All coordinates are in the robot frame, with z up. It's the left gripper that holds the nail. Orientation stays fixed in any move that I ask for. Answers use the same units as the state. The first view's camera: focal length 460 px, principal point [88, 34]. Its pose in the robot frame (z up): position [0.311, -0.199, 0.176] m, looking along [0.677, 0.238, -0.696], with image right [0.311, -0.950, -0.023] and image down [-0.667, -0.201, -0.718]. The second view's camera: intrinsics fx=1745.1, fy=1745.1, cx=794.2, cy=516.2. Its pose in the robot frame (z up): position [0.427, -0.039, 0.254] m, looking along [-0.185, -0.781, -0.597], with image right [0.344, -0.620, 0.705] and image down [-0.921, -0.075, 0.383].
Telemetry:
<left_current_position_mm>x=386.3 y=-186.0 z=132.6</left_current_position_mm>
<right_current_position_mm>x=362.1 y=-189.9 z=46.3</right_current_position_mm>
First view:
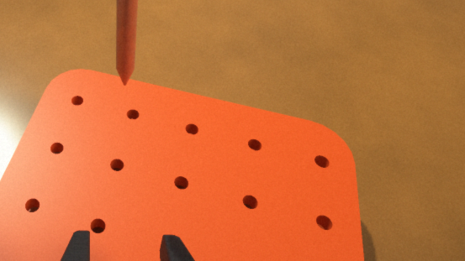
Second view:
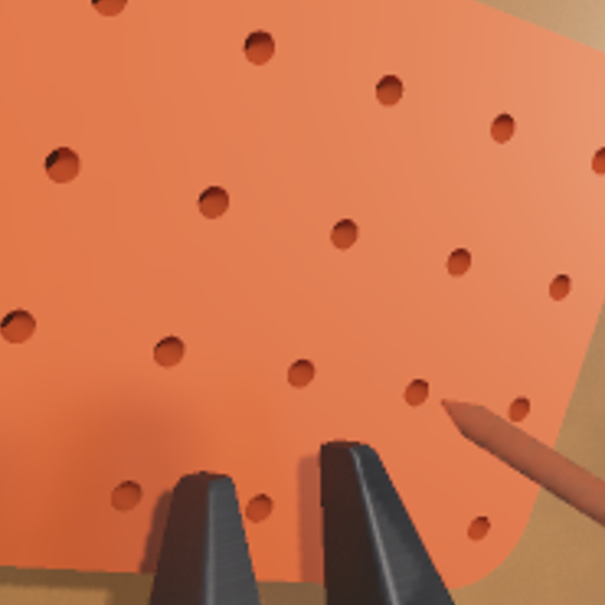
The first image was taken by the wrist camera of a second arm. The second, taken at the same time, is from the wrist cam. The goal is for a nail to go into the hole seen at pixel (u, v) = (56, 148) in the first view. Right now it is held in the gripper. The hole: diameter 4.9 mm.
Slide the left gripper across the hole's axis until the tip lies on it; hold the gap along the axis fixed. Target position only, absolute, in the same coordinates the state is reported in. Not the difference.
x=395.7 y=-159.7 z=132.6

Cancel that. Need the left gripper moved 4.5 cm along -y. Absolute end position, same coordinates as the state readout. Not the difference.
x=386.3 y=-231.0 z=132.6
